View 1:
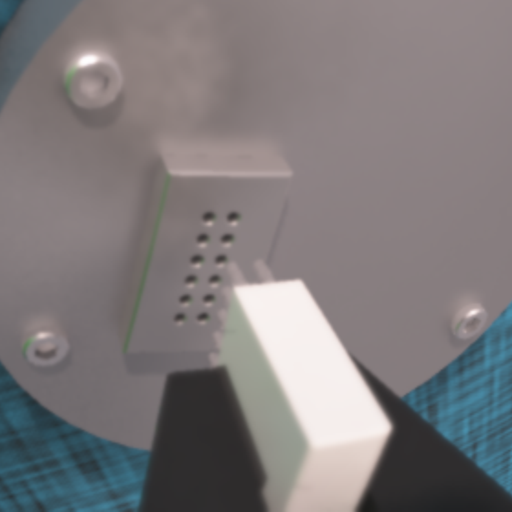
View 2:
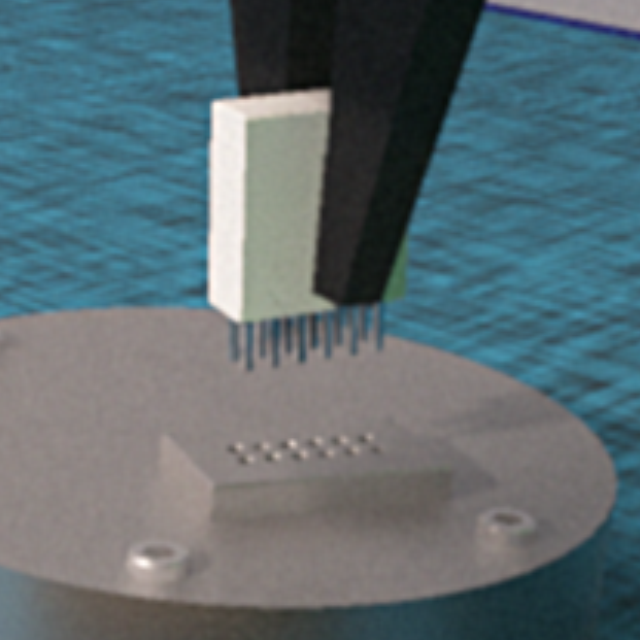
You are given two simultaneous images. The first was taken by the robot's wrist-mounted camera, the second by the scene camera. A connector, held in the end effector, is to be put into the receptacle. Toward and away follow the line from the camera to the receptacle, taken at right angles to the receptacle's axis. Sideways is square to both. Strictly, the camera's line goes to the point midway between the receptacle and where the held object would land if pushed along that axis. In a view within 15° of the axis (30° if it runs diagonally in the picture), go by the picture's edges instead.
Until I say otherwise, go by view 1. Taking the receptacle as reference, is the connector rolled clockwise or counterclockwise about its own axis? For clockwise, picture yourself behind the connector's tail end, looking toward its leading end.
Counterclockwise
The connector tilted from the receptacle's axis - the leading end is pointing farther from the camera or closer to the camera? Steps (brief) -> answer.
If it were straight, the connector would be seen about 47° from end-on
It's seen about 44° from end-on
Its tail end leans 47 - 44 = 3° closer to the camera, so its leading end points farther from the camera
Answer: Farther
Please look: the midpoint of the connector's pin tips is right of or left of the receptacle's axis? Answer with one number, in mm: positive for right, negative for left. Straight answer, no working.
0.6
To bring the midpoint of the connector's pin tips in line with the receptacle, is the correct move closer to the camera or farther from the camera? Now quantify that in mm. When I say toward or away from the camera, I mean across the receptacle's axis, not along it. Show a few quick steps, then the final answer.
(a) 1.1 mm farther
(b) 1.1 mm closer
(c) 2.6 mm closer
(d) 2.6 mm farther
View 1: leading end at x=233, y=323, receptacle at x=206, y=271
View 2: leading end at x=306, y=354, receptacle at x=306, y=449
Let g be the gap along the axis, d the offset away from view 1's camera, and s the offset to the right in view 1
s ≈ 0.6 mm
In view 1 it looks 7.5 mm out along the axis: 0.67 g + 0.74 d = 7.5
In view 2 it looks 11.3 mm out along the axis: 0.93 g + 0.31 d + 0.2 s = 11.3
Solving: g = 12.4 mm, d = -1.1 mm
Answer: a
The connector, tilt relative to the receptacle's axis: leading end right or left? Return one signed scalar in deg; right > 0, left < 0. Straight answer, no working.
-2
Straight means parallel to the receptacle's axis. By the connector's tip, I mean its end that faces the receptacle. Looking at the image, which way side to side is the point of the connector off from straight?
Left
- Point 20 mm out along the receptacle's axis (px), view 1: x=247, y=372
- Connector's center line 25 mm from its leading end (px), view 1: x=300, y=469
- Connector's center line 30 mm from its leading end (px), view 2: x=314, y=110
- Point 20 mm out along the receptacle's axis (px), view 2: x=320, y=293
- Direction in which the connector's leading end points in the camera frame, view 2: [0.00, 0.93, 0.37]
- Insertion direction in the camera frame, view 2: [-0.05, 0.94, 0.35]
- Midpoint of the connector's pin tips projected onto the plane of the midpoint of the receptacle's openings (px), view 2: x=297, y=450
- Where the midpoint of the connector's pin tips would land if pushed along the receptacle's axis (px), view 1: x=207, y=263
